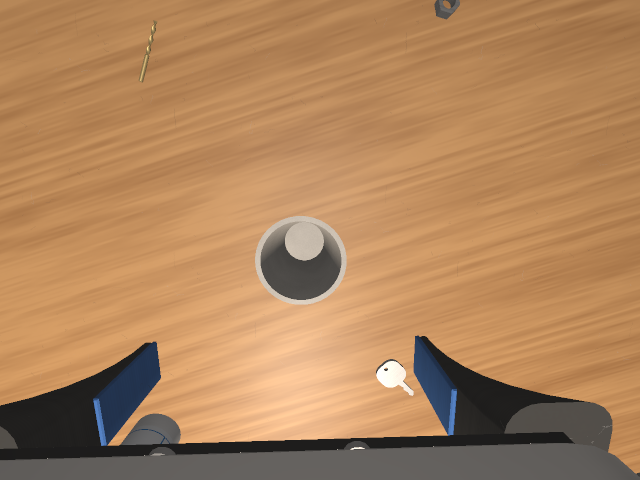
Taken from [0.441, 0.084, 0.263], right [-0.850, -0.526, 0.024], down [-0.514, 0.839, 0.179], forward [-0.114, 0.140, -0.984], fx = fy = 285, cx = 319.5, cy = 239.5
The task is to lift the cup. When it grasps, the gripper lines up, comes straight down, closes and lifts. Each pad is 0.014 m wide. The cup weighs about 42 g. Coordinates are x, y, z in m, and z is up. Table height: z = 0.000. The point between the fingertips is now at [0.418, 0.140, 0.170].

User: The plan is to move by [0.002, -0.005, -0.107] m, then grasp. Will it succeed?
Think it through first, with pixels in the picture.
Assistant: Open fingertips: [239, 264] and [364, 262]
Their height above the table: 0.063 m
Way in: clear.
The fingers overlap it by 0.014 m from their tips.
Width at the pads: 0.061 m
Once gripped, the pads press on it head-on.
Weight: about 42 g
Center of mass: [303, 249], 0.006 m horizontally from the middle of where it's gripped
The pads can hold that.
Answer: Yes.

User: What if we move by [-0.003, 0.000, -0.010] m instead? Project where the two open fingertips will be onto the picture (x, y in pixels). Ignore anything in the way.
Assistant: [180, 347] and [411, 342]

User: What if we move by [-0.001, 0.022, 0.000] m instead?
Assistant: [133, 408] and [381, 401]

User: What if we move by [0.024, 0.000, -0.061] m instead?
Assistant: [178, 275] and [342, 272]

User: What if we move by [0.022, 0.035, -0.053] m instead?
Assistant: [145, 333] and [312, 329]

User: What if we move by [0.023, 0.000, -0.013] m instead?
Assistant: [124, 312] and [355, 308]

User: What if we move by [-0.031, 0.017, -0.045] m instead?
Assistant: [244, 362] and [413, 358]

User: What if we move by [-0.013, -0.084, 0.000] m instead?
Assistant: [313, 172] and [593, 169]
